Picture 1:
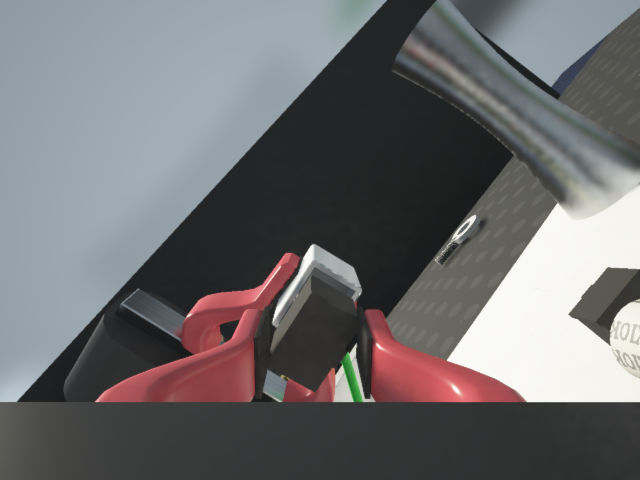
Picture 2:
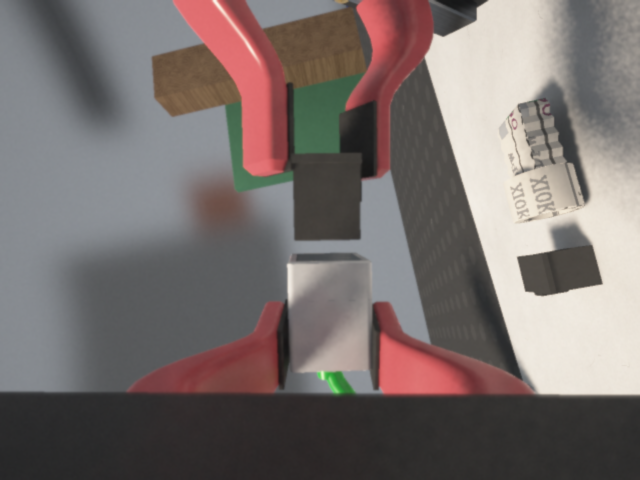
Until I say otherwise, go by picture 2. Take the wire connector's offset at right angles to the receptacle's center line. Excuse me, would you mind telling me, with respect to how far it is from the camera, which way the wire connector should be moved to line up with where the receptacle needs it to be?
Farther from the camera
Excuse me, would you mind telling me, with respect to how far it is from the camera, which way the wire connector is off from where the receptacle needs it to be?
Too near the camera
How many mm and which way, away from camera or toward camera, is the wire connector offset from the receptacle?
1.2 mm toward the camera.
